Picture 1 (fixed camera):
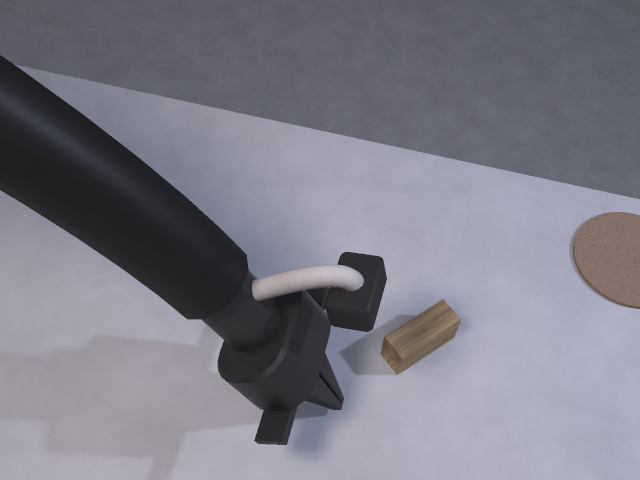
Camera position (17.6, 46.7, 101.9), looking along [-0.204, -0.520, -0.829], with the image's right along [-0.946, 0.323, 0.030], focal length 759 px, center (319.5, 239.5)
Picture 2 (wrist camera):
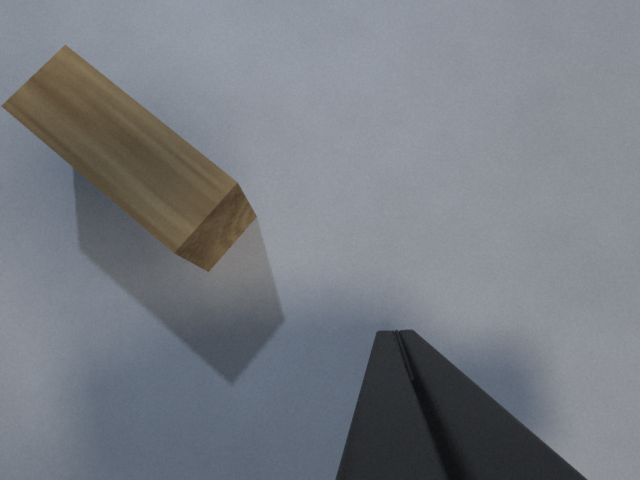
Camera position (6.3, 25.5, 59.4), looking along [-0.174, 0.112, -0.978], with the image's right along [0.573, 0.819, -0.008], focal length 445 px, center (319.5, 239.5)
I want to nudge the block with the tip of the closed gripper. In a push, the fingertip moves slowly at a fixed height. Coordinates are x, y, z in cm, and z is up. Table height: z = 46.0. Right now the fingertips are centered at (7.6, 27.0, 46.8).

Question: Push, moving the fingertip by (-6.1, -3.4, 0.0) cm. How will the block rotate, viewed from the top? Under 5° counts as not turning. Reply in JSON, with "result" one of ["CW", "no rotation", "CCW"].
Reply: {"result": "CW"}
